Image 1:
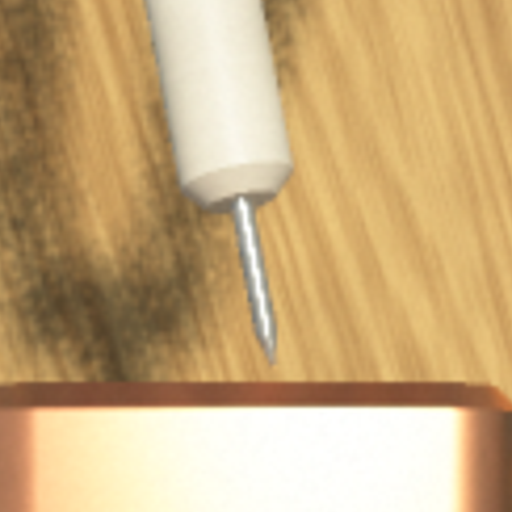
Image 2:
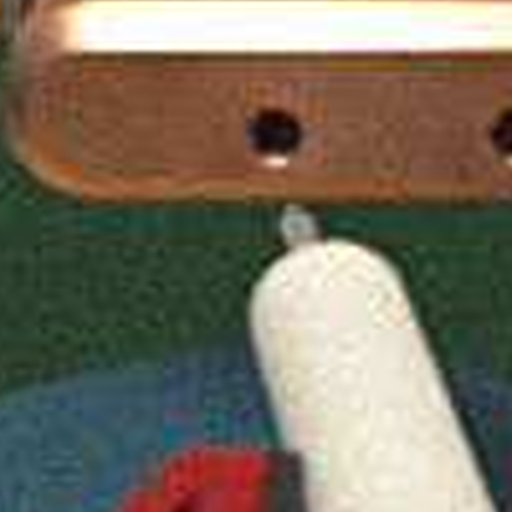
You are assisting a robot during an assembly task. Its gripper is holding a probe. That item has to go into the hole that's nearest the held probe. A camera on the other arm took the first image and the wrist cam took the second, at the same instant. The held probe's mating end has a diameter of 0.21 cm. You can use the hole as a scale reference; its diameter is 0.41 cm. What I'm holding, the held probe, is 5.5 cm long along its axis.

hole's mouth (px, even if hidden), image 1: [286, 389]
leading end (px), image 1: [272, 366]
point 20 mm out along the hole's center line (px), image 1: [287, 159]
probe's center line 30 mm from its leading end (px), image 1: [211, 44]
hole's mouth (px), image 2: [274, 135]
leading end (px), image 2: [290, 206]
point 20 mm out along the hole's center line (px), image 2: [259, 237]
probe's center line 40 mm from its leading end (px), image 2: [389, 494]
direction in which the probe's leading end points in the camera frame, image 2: [-0.19, -0.32, 0.93]
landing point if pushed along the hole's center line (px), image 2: [291, 194]
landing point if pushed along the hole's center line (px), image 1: [272, 393]
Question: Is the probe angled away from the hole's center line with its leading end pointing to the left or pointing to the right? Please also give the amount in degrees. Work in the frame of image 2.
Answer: left, 11°
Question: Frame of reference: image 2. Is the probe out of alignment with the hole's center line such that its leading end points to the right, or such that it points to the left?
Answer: left
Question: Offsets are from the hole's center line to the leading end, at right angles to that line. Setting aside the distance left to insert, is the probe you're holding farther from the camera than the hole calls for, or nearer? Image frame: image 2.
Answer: Farther
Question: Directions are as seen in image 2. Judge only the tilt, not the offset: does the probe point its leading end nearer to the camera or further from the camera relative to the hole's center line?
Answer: nearer
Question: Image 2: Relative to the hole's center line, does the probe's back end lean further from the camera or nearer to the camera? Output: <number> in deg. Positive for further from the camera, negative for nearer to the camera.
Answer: 3
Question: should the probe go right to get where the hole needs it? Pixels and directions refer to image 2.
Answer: no
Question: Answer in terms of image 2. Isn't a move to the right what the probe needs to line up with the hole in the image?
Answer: No
